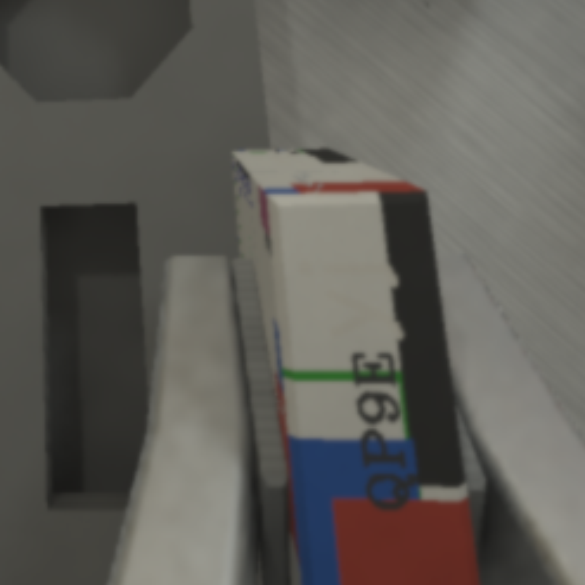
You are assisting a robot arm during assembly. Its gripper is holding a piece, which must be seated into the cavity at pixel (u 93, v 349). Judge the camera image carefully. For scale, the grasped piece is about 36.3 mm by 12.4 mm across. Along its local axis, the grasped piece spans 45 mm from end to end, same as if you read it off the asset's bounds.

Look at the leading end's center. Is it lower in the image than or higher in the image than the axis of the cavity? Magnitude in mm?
8.7 mm higher
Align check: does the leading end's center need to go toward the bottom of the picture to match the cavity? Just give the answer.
yes
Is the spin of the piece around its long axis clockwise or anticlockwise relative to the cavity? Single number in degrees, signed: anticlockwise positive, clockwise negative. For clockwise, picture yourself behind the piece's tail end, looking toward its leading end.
-0.5
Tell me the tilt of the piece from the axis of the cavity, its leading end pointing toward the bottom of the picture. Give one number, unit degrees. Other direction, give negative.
-5.1
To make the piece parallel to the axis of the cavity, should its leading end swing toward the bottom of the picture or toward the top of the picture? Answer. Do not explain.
down
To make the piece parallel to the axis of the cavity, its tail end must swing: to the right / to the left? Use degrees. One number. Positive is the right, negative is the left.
1.4
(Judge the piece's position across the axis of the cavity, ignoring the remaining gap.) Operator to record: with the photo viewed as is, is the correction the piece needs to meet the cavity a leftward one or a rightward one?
Leftward
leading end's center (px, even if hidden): (293, 299)
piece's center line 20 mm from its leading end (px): (319, 349)
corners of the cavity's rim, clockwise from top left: (39, 206), (136, 202), (154, 509), (46, 510)
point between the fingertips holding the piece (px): (314, 315)
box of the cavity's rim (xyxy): [39, 202, 154, 510]
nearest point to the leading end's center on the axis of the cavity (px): (85, 373)
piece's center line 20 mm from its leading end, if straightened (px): (323, 330)
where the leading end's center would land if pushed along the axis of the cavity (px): (277, 284)
